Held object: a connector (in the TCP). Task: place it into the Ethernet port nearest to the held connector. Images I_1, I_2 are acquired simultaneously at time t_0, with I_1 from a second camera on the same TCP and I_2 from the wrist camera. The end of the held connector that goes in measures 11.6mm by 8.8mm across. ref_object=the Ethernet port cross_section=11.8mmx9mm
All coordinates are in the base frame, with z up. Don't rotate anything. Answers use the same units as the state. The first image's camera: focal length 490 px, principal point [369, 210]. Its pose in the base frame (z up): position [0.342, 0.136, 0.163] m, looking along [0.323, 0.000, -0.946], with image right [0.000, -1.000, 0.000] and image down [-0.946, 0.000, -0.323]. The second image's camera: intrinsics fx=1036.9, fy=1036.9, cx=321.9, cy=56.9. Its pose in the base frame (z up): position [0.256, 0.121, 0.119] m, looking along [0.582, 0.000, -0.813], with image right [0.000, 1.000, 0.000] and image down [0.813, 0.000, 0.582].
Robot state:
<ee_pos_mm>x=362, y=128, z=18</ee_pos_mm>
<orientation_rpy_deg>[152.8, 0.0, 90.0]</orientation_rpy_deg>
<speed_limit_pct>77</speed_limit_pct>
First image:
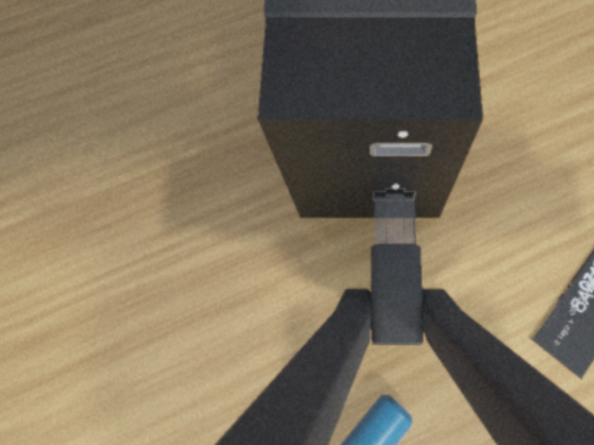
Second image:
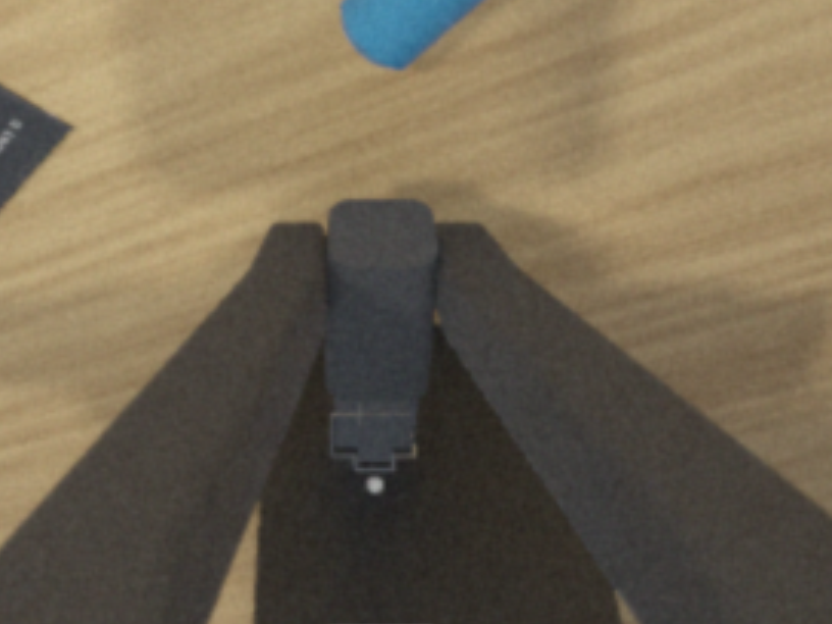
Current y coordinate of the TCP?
128
